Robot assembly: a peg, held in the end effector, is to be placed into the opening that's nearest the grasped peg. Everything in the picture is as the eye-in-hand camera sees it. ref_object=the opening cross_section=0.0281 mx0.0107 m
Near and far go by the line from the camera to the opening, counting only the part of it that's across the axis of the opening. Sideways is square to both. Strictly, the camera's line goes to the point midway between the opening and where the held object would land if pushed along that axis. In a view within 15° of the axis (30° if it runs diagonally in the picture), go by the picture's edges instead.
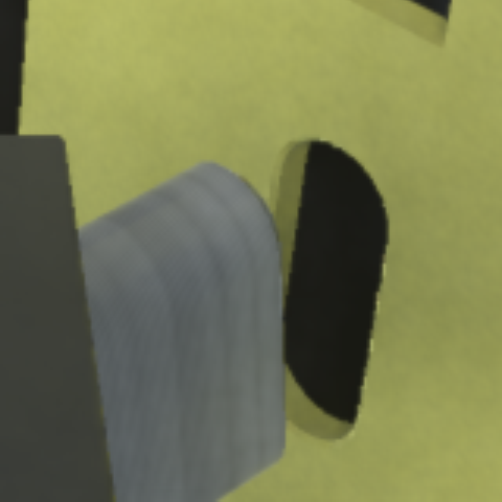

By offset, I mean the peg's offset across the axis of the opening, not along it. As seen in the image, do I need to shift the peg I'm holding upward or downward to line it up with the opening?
downward
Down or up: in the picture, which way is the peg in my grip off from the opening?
up
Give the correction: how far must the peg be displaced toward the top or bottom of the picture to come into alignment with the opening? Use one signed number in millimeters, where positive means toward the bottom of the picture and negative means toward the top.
+1.8 mm
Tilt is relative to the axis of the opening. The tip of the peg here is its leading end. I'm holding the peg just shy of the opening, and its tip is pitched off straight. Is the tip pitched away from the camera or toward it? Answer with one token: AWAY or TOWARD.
TOWARD
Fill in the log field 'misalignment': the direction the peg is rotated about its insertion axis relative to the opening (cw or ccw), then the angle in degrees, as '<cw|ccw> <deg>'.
ccw 4
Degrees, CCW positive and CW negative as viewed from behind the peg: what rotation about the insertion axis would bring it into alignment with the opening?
-4°
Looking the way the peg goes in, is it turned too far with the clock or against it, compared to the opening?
Against it
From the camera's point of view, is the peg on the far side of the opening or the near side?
The near side
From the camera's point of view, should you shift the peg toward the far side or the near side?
The far side
